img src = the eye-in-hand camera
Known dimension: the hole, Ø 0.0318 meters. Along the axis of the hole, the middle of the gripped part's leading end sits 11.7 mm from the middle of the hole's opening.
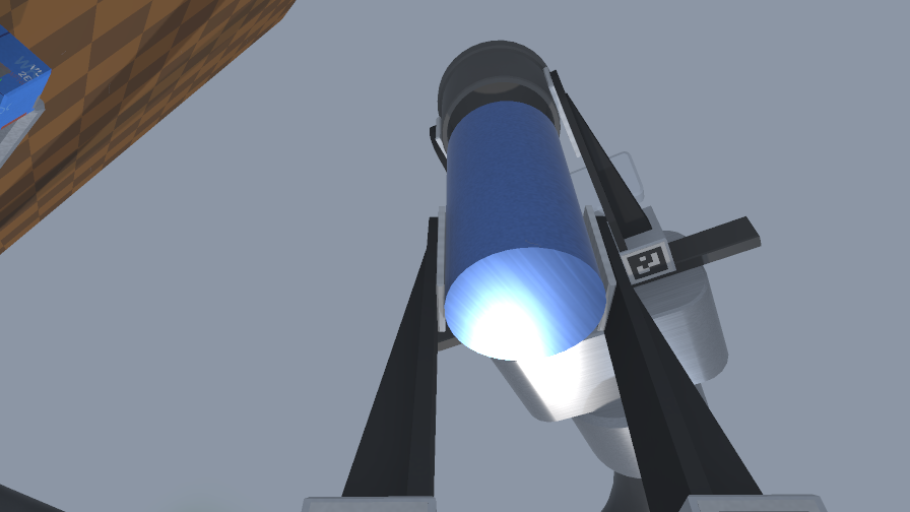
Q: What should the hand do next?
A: It's lined up and straight, so push it straight in.
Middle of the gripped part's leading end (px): [503, 154]
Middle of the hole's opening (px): [500, 134]
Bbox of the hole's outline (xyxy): [446, 82, 554, 179]
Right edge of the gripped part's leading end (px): [560, 145]
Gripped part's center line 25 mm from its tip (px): [510, 206]
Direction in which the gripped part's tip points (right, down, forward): [0.00, -0.65, 0.76]
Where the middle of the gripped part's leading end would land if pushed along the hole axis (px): [500, 133]
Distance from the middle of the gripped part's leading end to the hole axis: 0.1 mm
